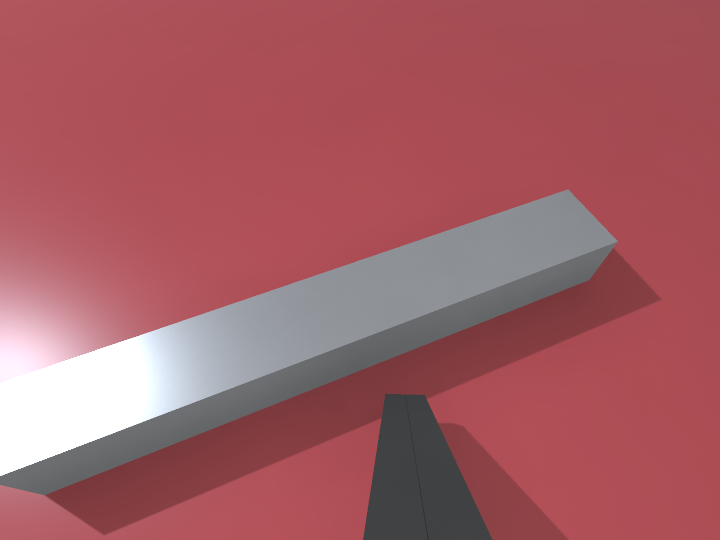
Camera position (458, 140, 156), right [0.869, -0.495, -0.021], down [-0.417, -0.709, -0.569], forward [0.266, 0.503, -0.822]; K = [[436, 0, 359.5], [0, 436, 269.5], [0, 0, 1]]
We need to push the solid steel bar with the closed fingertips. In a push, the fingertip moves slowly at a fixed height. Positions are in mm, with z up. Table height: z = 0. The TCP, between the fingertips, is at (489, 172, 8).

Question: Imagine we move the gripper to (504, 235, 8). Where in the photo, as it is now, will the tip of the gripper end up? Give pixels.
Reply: (352, 264)

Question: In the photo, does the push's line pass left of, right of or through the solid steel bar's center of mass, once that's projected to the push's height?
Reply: Right of it

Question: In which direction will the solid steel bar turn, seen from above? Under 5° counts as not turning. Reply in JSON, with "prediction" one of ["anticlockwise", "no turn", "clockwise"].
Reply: {"prediction": "anticlockwise"}
